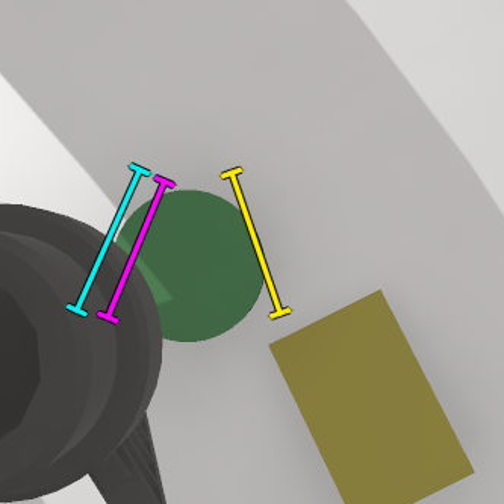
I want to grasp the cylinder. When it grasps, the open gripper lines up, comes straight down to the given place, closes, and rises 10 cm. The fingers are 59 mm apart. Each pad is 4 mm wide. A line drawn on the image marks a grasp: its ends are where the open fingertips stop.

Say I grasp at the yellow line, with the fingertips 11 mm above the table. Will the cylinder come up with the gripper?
No
